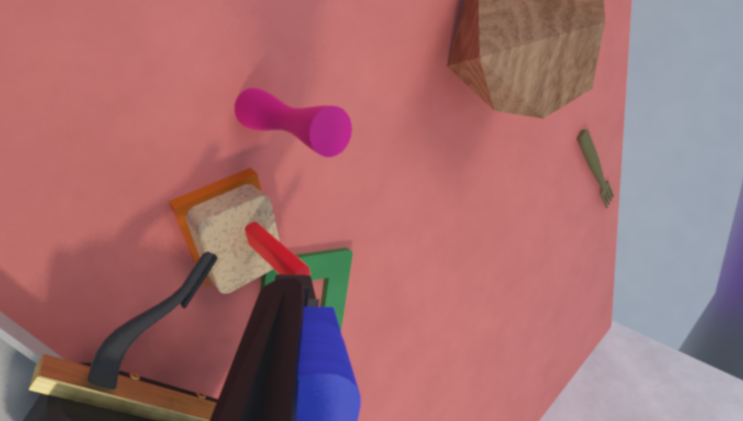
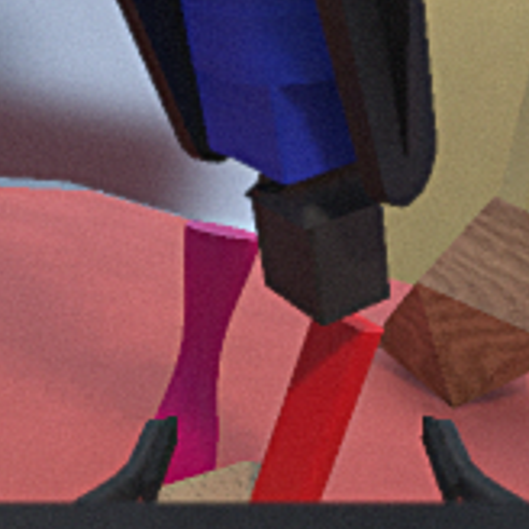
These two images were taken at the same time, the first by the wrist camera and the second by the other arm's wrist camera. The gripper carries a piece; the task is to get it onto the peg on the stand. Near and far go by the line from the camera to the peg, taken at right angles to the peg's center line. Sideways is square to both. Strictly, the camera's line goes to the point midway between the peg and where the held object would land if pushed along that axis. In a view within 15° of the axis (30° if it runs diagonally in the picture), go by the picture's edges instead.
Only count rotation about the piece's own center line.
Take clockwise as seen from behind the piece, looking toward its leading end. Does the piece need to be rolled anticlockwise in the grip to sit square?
yes

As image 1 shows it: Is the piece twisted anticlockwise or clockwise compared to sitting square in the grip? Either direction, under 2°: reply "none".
clockwise

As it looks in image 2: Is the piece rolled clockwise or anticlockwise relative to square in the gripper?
clockwise

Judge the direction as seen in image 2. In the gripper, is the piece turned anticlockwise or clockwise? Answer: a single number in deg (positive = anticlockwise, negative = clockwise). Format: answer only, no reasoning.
-19

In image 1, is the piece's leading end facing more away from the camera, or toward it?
away
